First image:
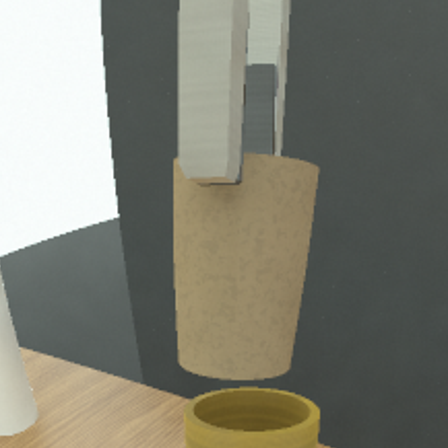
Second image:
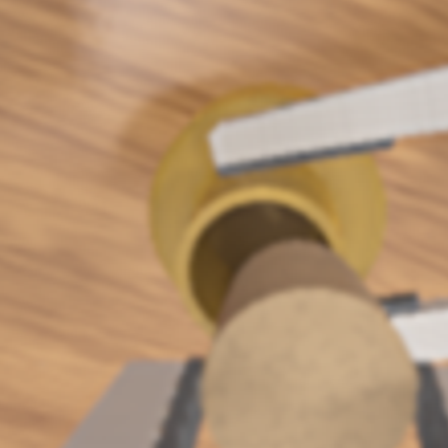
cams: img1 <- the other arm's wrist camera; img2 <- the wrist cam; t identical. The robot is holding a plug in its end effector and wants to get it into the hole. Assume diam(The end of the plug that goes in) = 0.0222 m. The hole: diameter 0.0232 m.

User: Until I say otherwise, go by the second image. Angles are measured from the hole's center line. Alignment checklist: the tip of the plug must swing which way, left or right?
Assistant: right
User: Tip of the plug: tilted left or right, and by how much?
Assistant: Left by 2°
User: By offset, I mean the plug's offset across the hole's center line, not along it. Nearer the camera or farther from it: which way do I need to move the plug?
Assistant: Nearer the camera.
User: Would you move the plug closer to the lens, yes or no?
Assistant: Yes
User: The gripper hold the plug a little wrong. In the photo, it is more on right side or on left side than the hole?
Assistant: Right side
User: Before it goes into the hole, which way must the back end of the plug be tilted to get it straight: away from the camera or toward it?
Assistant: The back end must be tilted 3° away from the camera.
